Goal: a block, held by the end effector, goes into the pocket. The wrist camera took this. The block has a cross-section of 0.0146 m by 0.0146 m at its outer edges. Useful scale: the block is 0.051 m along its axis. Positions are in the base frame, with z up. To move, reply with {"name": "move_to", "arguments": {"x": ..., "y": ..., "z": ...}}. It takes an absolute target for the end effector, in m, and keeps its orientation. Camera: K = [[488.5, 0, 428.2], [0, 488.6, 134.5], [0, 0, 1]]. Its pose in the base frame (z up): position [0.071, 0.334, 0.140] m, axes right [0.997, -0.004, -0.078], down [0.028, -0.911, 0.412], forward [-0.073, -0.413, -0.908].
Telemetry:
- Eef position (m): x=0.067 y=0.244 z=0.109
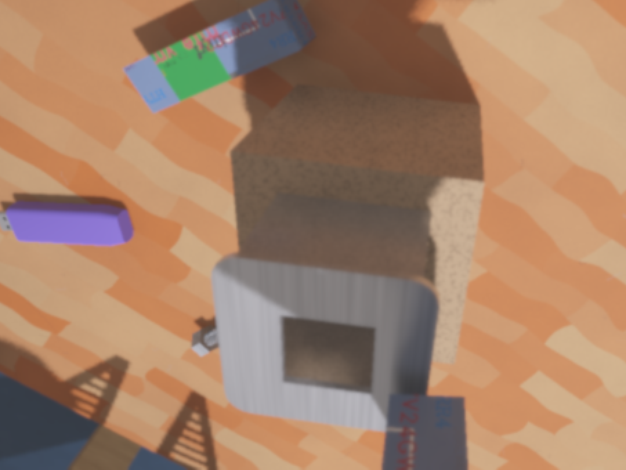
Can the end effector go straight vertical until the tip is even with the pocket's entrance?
{"name": "move_to", "arguments": {"x": 0.067, "y": 0.244, "z": 0.107}}
